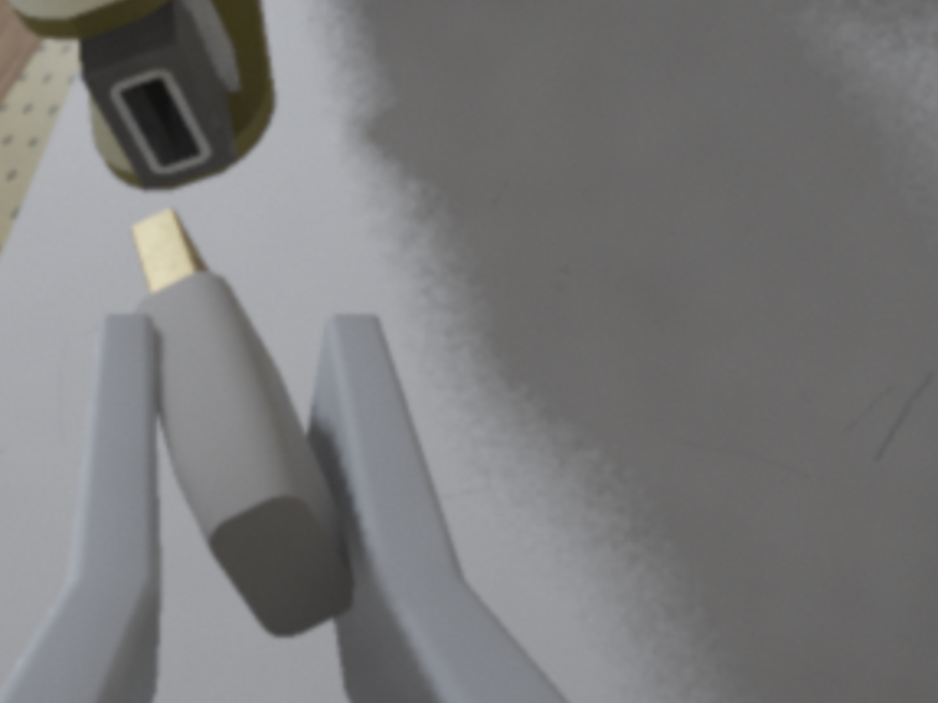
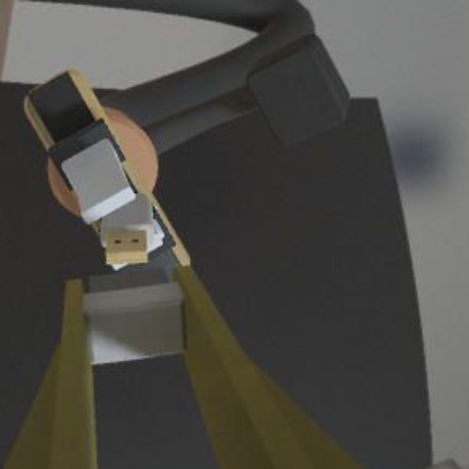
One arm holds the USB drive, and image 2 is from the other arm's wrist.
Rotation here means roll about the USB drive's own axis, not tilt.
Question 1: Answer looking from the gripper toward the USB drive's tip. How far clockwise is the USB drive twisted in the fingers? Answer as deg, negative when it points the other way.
-26.4

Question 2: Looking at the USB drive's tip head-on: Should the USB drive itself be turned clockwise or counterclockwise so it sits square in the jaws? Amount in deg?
Counterclockwise, 26.4°

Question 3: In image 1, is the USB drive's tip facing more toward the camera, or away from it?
Away
